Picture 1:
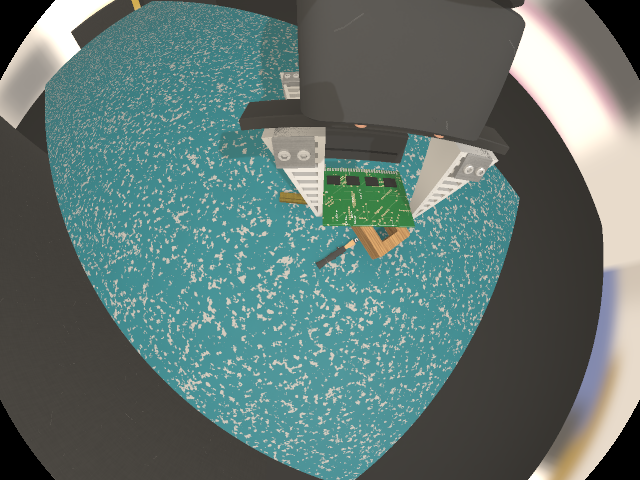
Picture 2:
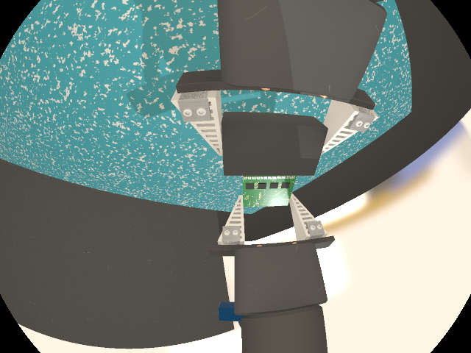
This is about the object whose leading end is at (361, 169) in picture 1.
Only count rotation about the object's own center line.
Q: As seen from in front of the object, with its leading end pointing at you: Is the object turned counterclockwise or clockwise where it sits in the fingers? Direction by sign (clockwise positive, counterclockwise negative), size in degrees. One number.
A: 0
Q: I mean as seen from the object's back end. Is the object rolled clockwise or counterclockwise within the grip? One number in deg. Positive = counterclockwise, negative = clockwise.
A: 0
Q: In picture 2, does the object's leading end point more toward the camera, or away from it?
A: toward
